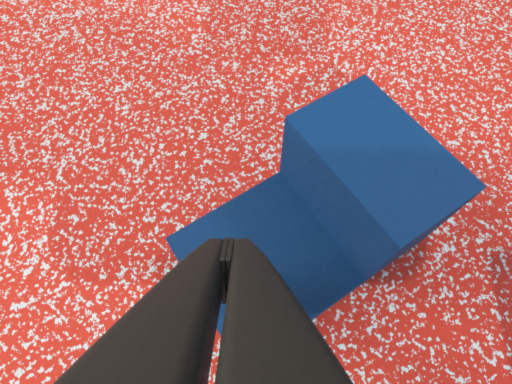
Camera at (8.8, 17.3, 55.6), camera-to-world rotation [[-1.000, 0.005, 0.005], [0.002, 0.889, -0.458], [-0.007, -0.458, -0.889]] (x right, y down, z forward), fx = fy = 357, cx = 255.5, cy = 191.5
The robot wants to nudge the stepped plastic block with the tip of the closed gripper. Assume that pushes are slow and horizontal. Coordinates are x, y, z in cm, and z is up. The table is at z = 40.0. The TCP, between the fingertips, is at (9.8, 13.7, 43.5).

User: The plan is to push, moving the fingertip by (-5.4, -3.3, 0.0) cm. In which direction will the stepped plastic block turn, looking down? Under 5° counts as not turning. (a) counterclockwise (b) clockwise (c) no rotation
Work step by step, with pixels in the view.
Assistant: The push goes from (229, 258) to (370, 174).
In the view, it goes mostly right.
The center of mass is at (331, 208). Projected to the push's height, it's at (338, 193).
The push's line passes through the center of mass.
Pushing right, through the center of mass, slides it with almost no turn.
Answer: c
